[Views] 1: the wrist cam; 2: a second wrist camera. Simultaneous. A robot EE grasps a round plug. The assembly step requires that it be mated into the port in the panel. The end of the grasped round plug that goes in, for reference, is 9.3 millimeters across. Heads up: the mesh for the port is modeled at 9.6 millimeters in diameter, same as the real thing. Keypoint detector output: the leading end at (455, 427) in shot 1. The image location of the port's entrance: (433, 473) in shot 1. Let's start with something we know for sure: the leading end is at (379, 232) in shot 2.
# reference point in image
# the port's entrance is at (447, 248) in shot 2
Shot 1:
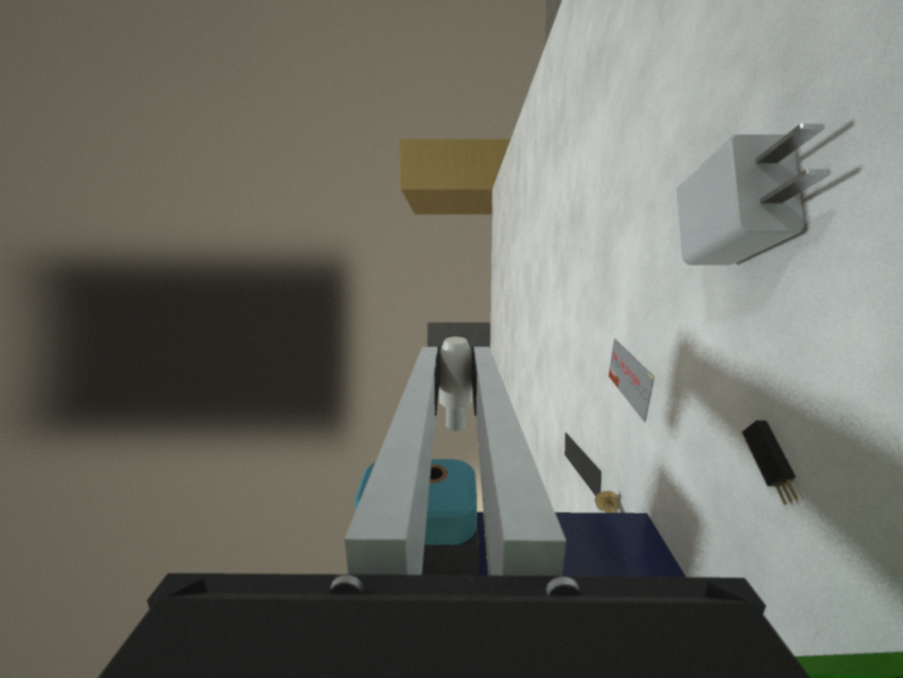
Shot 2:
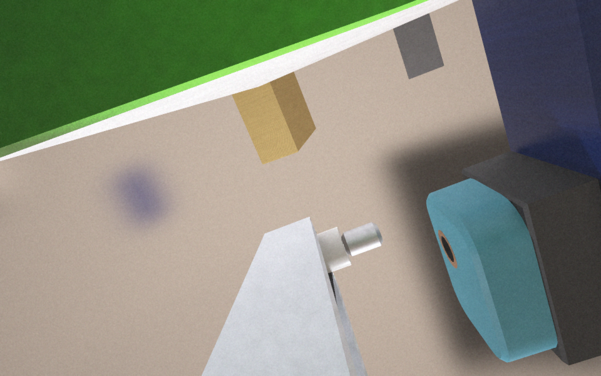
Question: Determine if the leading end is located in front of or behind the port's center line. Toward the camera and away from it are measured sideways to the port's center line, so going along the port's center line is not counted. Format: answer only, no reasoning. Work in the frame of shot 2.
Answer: Behind

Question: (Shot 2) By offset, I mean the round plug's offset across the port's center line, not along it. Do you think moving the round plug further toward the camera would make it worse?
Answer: No

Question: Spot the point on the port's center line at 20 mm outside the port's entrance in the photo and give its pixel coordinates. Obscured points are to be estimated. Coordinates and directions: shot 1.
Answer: (432, 436)

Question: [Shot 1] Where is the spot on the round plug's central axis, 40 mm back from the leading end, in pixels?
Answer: (455, 348)

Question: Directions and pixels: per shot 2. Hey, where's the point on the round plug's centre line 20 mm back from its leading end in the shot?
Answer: (329, 251)

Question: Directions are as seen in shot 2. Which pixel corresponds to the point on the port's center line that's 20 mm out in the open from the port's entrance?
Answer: (393, 268)

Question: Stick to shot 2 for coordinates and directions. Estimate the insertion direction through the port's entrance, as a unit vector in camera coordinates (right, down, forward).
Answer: [0.93, -0.36, -0.10]

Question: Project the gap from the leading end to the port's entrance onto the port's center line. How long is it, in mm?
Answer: 19.5 mm

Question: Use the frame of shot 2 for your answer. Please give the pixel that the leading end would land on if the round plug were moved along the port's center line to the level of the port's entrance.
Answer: (430, 213)

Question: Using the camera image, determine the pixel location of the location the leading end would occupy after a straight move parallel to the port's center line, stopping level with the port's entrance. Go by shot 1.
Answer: (455, 462)

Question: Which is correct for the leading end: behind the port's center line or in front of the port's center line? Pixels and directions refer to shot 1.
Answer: Behind
